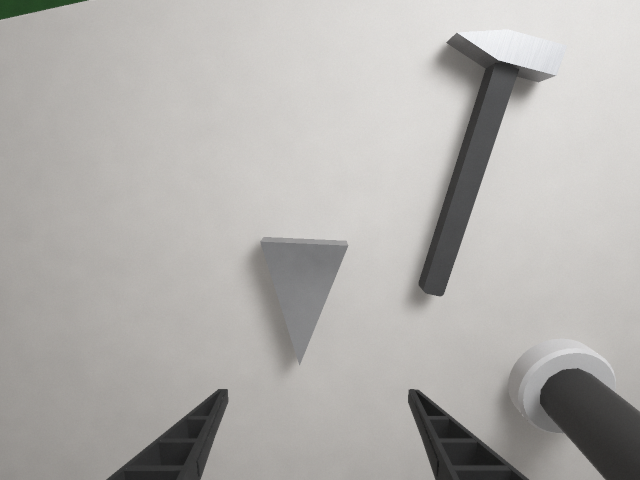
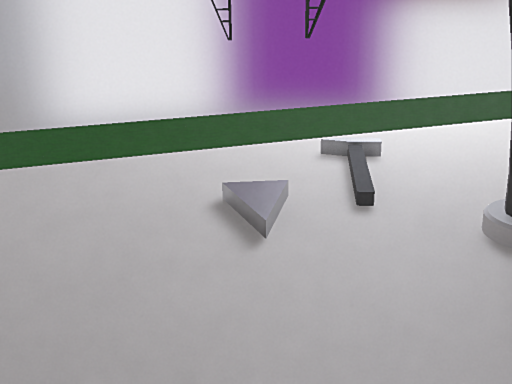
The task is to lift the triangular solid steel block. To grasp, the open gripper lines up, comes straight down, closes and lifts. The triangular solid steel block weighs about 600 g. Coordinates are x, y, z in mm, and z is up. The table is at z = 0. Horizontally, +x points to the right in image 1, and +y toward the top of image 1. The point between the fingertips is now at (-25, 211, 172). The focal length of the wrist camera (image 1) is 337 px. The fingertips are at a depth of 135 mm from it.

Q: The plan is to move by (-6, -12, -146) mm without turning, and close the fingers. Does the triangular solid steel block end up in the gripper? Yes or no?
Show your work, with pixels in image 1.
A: Open fingertips: (268, 290) and (355, 291)
Their height above the table: 26 mm
Way in: clear.
Between the pads: nothing. They close 7 mm short of it.
Answer: No
